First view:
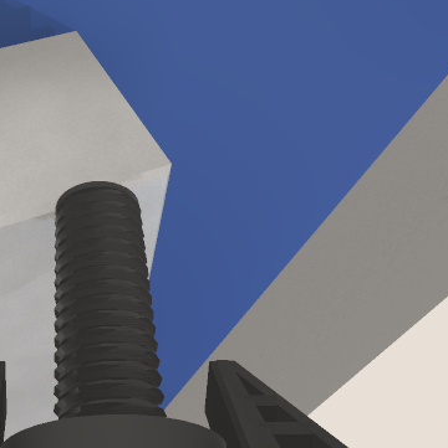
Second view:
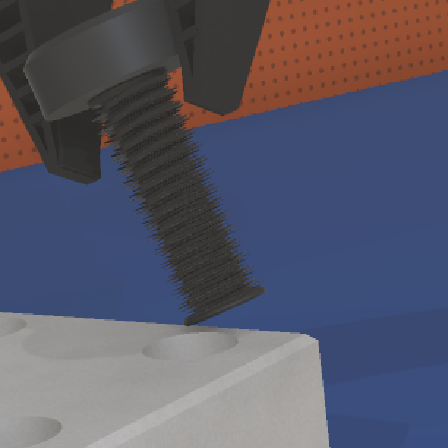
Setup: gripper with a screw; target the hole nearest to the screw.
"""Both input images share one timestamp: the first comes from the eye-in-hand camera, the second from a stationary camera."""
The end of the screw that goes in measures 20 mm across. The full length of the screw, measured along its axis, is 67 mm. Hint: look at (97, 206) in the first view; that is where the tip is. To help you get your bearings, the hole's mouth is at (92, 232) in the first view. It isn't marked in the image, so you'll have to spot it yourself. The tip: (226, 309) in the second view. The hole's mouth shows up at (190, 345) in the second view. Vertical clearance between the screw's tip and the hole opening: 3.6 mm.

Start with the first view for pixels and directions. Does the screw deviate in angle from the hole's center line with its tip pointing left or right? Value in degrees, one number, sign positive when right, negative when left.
20
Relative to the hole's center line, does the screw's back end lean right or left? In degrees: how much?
left, 20°
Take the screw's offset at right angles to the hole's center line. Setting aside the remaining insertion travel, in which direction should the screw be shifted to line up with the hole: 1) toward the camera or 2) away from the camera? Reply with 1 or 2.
2
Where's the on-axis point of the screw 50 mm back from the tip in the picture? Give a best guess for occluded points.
(110, 435)
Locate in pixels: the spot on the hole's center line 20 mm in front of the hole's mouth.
(126, 297)
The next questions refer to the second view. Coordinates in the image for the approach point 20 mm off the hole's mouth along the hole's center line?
(178, 252)
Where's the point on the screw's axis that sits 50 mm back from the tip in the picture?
(131, 97)
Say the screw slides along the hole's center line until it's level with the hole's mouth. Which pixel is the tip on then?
(228, 325)
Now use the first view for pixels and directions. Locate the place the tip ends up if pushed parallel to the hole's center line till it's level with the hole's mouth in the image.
(91, 195)
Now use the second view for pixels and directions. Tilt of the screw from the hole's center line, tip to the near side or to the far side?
near side
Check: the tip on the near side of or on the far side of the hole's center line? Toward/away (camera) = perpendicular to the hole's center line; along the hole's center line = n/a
far side
